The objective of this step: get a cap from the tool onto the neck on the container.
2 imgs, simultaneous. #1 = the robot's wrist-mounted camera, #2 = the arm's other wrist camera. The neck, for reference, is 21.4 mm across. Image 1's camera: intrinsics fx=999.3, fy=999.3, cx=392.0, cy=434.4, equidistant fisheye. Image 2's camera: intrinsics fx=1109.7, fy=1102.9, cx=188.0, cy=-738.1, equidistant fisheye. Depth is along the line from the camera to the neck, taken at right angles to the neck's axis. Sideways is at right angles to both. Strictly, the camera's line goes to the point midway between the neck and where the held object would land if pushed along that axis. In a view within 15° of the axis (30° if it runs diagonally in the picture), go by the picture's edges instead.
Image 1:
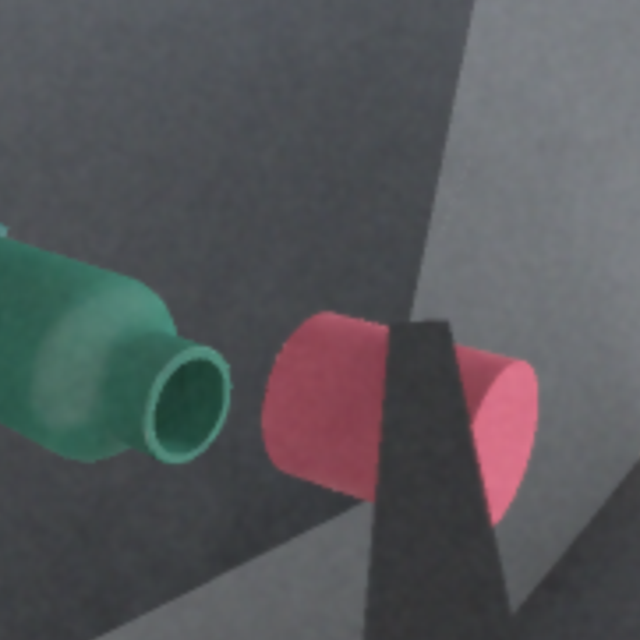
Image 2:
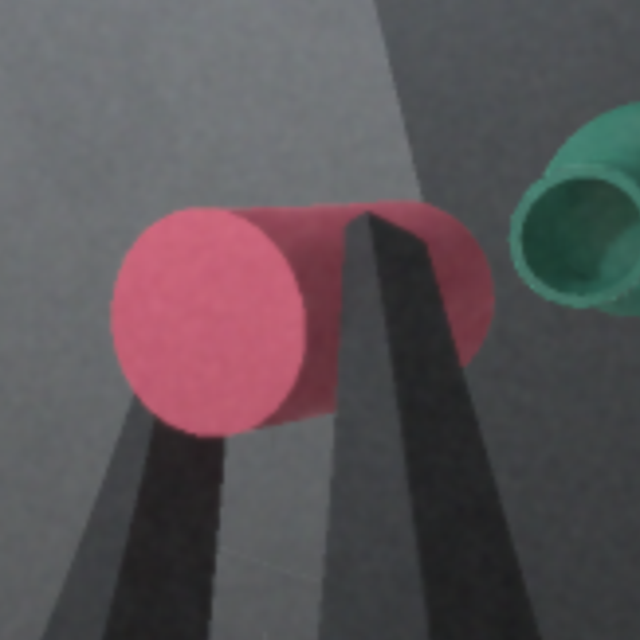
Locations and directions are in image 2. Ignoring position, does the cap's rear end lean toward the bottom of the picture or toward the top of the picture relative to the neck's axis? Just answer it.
Up
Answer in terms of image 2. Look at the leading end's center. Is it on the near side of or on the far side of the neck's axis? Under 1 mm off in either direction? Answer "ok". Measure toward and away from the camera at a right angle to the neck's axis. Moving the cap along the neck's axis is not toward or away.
Far side
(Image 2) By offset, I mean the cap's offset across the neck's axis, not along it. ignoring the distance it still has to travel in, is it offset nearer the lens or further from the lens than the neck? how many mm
further from the lens, 11.1 mm
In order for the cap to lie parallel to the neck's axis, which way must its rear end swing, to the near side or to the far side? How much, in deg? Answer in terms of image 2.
2° to the near side
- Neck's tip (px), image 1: (190, 406)
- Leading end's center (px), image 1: (311, 393)
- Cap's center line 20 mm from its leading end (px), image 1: (426, 427)
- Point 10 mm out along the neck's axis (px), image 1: (232, 424)
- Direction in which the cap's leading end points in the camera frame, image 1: [-0.86, -0.26, 0.44]
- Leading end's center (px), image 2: (399, 296)
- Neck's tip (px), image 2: (581, 236)
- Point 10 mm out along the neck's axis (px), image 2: (547, 249)
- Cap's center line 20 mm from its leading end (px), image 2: (283, 313)
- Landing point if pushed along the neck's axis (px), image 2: (508, 262)
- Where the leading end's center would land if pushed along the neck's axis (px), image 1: (188, 347)
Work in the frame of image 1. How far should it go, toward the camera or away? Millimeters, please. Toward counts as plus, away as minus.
-6.2 mm
